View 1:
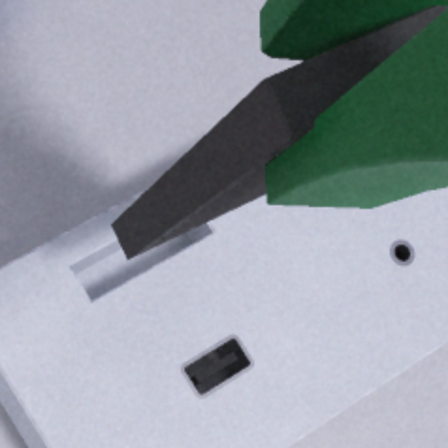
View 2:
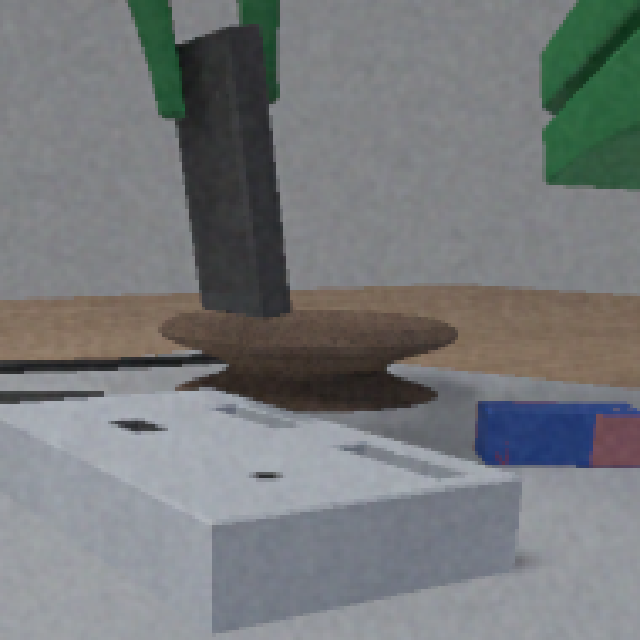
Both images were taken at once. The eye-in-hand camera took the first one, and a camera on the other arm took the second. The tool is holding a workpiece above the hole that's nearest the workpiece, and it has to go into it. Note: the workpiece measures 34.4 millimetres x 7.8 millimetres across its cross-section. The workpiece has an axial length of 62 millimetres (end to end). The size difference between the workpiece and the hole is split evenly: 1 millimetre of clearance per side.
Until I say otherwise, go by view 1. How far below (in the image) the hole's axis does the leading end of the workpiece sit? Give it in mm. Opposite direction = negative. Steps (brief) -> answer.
Lower end at (189, 209), hole at (143, 247)
Gap along the axis ≈ 26.6 mm
Pushed straight in, it lands at (151, 259)
Its miss has a component of 10.9 px down in the image
Scale that way ≈ 3.97 px/mm
Offset = 10.9 / 3.97 = 2.7 mm
Final answer: 2.7

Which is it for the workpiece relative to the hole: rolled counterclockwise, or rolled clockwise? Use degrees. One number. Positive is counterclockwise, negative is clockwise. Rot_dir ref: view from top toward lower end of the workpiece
-4

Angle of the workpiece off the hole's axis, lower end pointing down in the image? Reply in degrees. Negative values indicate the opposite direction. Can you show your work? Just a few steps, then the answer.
Lower end at (189, 209)
50 mm back along its center line: (333, 100)
If it were straight, that would be at (310, 50)
The difference has a component of 44.5 px down in the image
At about 6.56 px/mm, that's 44.5 / 6.56 = 6.8 mm
Its top leans asin(6.8 / 50) = 8° that way, so its lower end points up in the image
Final answer: -8

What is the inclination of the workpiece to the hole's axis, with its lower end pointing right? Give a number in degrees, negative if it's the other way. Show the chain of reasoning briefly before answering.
Lower end at (189, 209)
50 mm back along its center line: (333, 100)
If it were straight, that would be at (310, 50)
The difference has a component of 23.3 px right
At about 6.61 px/mm, that's 23.3 / 6.61 = 3.5 mm
Its top leans asin(3.5 / 50) = 4° that way, so its lower end points left
Final answer: -4

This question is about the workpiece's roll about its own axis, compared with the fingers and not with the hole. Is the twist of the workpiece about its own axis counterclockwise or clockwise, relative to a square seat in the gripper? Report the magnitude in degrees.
Counterclockwise, 25°

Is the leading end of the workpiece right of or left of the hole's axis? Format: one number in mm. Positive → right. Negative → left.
2.0
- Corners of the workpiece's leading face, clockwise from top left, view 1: (110, 224), (249, 160), (264, 195), (126, 260)
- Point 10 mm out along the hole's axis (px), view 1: (155, 230)
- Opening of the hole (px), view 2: (254, 415)
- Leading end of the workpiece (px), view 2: (244, 311)
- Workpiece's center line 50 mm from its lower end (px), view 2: (217, 92)
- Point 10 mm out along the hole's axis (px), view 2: (255, 376)
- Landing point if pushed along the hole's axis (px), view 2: (243, 416)
